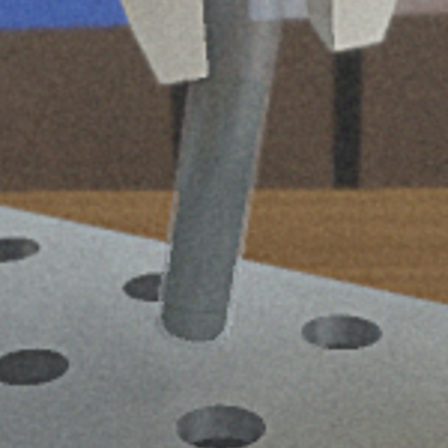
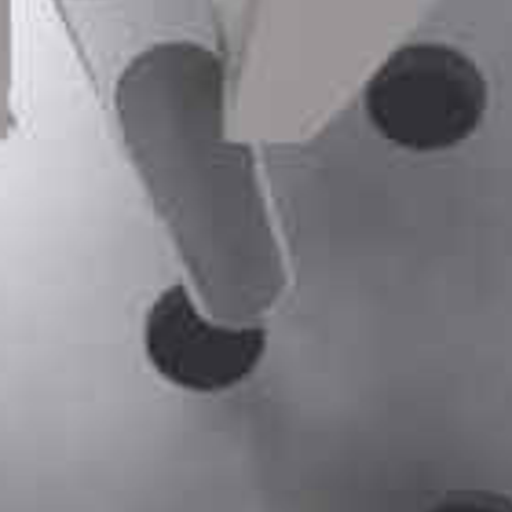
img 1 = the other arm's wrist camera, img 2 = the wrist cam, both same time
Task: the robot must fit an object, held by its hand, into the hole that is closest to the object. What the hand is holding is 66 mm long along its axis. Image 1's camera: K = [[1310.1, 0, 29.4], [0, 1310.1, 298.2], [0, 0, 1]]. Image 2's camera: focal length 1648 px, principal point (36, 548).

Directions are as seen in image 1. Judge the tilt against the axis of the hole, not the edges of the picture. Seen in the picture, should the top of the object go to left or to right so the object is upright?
left
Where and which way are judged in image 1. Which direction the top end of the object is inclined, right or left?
It is inclined to the right.
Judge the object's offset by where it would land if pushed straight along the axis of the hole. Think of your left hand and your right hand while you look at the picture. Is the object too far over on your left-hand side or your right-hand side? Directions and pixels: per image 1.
It's too far over on the left-hand side.
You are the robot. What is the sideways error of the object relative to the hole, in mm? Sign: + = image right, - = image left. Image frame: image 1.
-3.8 mm
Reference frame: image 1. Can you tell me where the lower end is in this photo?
(191, 333)
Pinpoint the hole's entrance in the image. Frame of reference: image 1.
(220, 427)
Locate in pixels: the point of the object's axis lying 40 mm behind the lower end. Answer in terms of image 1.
(234, 57)
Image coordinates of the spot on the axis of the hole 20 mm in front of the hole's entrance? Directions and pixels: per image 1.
(217, 303)
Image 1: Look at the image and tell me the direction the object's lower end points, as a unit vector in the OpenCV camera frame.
[-0.09, 0.91, 0.42]
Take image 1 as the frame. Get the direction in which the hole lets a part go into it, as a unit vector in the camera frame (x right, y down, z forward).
[0.08, 0.91, 0.41]
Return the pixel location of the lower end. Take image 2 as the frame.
(242, 284)
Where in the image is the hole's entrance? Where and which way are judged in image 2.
(205, 333)
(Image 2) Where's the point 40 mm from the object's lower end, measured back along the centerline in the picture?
(161, 71)
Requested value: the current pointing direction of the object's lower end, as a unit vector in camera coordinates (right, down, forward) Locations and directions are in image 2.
[0.27, 0.25, 0.93]
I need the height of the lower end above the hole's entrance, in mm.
15.1 mm
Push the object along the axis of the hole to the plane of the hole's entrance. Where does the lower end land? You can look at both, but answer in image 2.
(239, 340)
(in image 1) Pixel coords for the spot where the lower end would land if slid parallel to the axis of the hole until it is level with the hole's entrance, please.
(194, 426)
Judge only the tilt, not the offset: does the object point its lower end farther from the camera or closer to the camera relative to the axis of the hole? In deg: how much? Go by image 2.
0°
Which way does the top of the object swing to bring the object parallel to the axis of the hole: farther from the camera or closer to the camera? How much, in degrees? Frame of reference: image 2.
0°
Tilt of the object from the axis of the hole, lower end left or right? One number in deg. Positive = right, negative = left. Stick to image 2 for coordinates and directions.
10
